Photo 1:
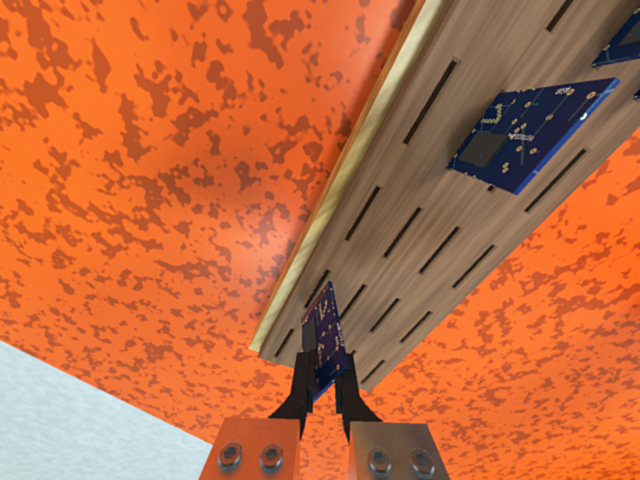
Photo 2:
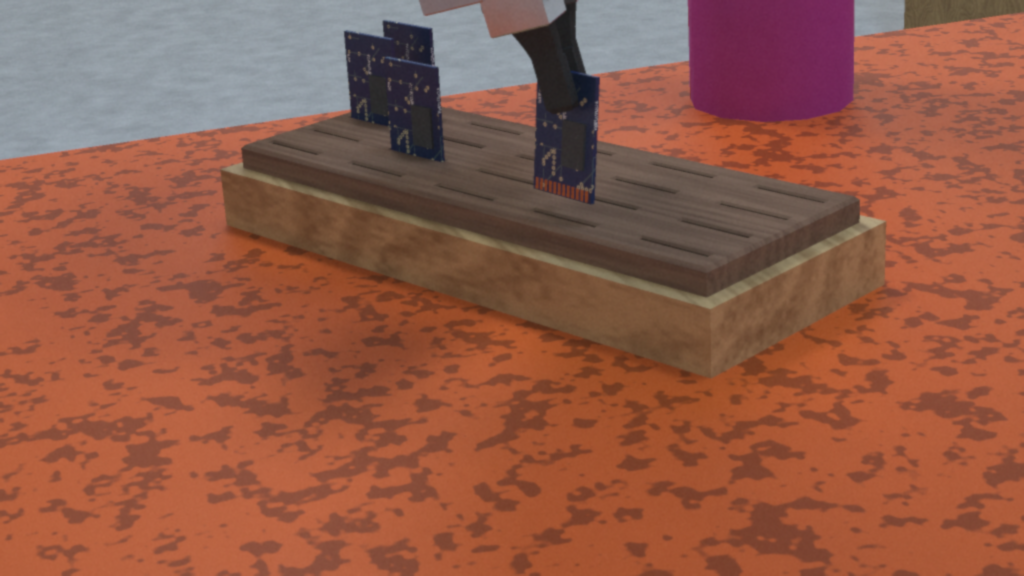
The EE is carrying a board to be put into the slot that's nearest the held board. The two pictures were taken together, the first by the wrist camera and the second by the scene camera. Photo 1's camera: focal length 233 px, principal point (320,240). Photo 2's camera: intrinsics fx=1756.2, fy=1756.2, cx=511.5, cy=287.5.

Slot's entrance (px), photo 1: (316,290)
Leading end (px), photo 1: (315,300)
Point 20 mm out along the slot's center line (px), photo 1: (314,322)
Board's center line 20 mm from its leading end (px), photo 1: (319,337)
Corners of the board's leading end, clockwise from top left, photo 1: (328,280), (331,281), (304,318), (301,317)
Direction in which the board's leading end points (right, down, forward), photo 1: [-0.09, -0.51, 0.86]
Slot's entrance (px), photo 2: (564,217)
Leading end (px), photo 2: (563,196)
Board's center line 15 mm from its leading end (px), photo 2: (565,148)
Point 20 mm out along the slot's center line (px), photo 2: (561,155)
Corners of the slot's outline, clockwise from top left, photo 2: (531,210), (535,208), (598,224), (594,226)
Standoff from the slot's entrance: 6.9 mm
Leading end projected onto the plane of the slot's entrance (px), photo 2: (564,217)
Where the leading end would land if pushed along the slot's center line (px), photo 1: (316,290)
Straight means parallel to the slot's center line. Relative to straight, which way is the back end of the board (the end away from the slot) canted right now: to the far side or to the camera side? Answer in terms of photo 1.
Far side
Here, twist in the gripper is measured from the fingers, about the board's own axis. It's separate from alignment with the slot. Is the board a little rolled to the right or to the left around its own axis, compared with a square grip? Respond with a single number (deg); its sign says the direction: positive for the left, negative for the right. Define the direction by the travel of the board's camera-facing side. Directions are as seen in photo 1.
-30
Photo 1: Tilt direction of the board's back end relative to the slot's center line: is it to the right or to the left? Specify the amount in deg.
6 degrees right
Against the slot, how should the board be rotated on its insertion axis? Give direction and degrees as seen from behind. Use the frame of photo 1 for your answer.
Anticlockwise 4°
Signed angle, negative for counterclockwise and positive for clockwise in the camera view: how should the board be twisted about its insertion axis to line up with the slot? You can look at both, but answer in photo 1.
-4°
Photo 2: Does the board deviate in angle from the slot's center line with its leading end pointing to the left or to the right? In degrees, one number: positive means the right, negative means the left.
-4
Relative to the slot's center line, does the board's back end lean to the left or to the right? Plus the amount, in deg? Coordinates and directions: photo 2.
4 degrees right
